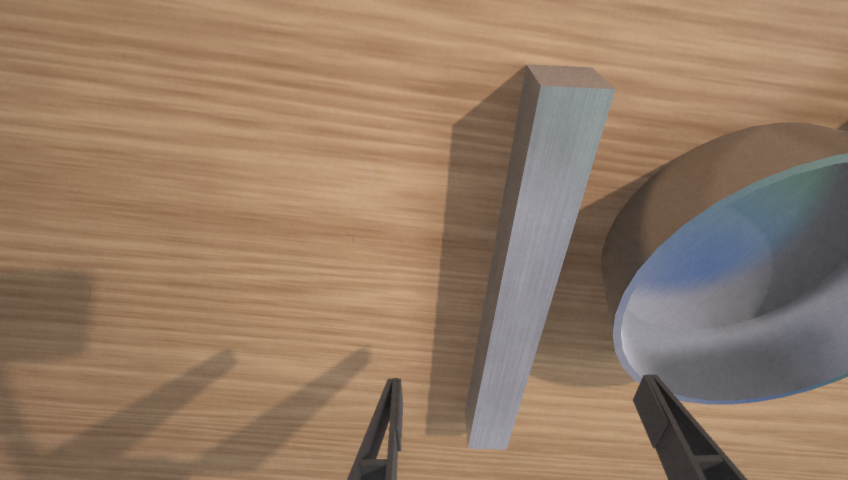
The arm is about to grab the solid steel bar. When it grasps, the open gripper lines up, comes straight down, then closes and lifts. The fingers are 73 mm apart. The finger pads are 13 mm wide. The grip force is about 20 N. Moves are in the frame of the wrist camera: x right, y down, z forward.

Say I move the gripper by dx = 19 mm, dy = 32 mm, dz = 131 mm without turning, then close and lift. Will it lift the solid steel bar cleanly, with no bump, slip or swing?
No

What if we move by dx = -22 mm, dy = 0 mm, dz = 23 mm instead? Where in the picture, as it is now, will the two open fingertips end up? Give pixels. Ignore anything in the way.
(344, 369) and (545, 366)

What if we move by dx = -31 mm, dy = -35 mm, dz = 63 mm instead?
(341, 266) and (502, 264)

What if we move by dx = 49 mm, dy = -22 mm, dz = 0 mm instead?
(557, 321) and (794, 317)
